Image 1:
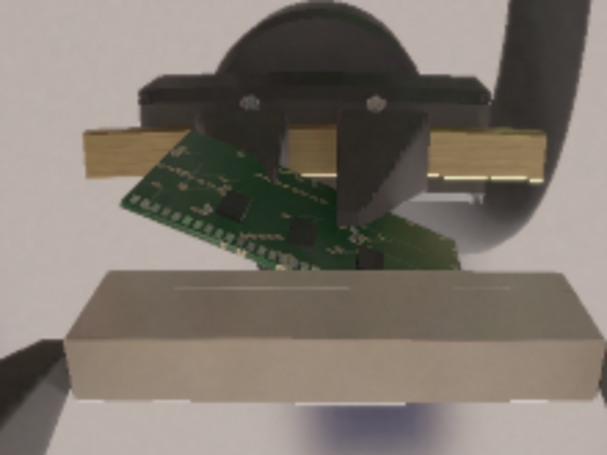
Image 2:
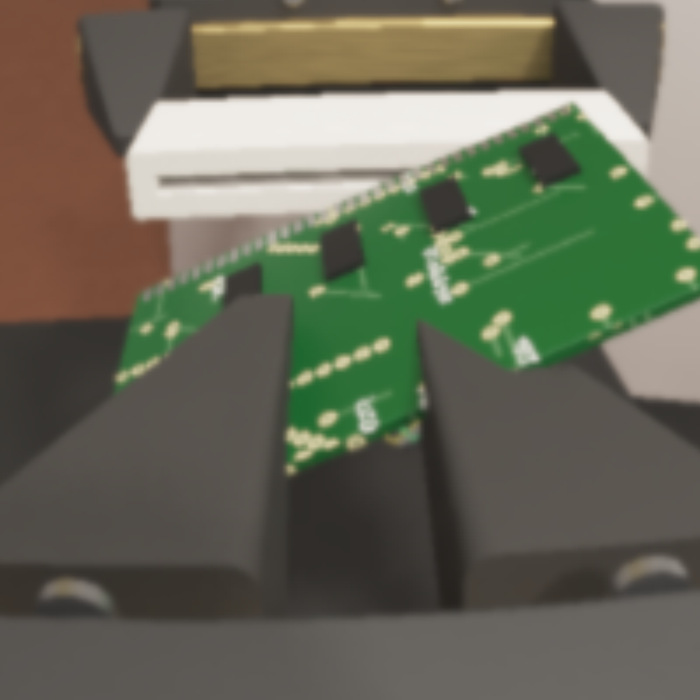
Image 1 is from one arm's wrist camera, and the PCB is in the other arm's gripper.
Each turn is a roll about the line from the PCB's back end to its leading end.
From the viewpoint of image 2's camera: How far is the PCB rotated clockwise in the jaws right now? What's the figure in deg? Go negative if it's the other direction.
-23

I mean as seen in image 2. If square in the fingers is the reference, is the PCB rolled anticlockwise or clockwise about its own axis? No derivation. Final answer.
anticlockwise

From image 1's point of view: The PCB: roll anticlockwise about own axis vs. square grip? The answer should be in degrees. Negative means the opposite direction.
-23

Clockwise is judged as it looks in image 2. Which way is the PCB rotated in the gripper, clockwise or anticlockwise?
anticlockwise
